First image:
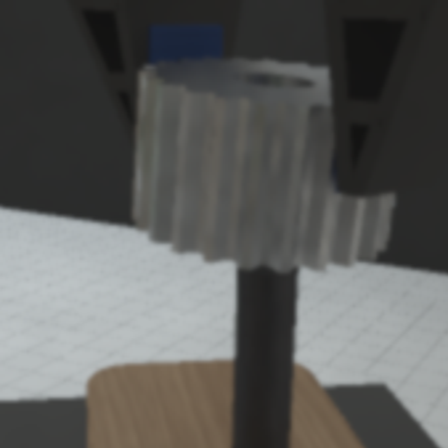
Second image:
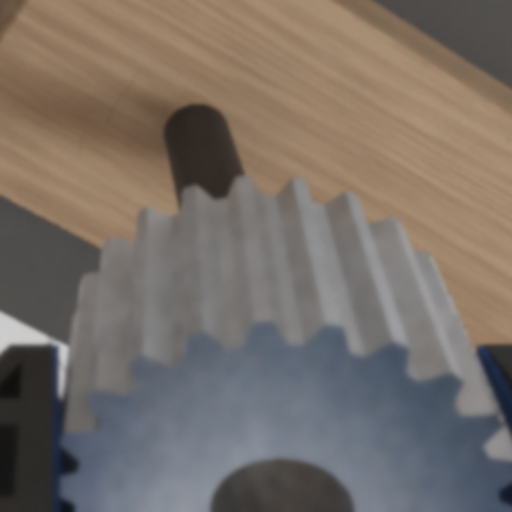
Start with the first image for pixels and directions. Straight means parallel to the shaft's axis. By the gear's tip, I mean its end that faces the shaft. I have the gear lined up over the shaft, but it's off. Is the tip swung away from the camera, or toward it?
Away from the camera.

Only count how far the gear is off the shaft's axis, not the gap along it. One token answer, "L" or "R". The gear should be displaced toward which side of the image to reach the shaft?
R

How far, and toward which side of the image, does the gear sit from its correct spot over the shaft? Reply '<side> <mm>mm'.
left 1.5mm

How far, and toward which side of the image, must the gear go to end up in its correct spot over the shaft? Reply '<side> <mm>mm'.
right 1.5mm

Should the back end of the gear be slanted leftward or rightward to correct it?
It should be slanted leftward.

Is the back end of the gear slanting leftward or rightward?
It slants rightward.

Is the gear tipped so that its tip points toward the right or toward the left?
Its tip points toward the left.

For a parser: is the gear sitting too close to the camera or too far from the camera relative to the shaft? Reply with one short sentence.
It is too close to the camera.

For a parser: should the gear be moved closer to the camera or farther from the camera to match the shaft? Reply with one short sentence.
It should be moved farther from the camera.
